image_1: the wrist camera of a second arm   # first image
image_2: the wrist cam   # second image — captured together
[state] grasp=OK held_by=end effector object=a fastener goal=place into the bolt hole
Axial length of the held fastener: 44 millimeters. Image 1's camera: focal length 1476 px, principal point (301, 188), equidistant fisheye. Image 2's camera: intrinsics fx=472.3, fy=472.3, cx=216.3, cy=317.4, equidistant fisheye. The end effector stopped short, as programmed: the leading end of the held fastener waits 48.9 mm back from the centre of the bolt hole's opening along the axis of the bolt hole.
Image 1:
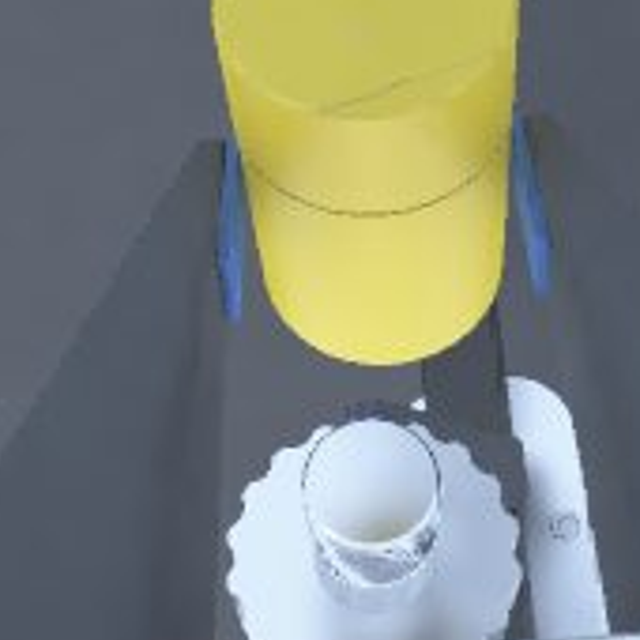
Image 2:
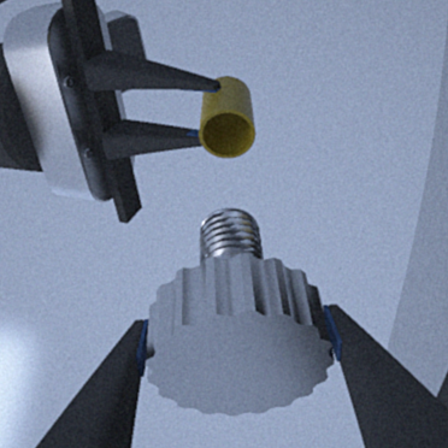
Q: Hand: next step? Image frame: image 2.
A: Swing the fastener's back end 3 deg to the left, pivoting on its tip. Move the fastener 3 mm toward the viewer. Then slide it straight in.
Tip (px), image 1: (371, 481)
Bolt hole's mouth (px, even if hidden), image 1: (382, 257)
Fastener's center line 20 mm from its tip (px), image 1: (373, 533)
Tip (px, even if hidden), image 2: (229, 229)
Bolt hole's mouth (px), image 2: (227, 134)
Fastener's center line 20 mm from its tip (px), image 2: (233, 284)
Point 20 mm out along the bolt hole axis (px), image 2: (227, 164)
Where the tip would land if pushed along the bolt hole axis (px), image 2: (228, 141)
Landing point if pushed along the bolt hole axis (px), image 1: (347, 259)
